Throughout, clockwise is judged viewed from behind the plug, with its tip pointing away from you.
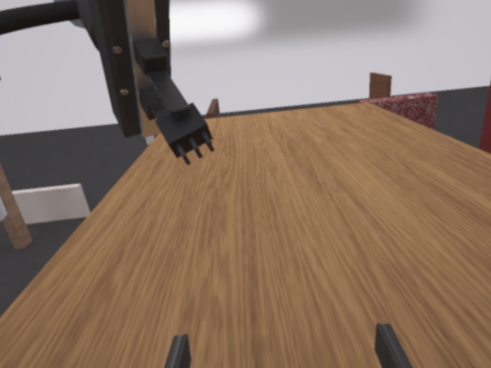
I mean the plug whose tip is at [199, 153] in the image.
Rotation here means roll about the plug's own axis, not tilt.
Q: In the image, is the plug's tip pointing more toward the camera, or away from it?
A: Toward
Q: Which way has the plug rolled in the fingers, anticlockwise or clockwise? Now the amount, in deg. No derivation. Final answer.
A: Clockwise, 19°
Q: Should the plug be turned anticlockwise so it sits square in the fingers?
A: Yes
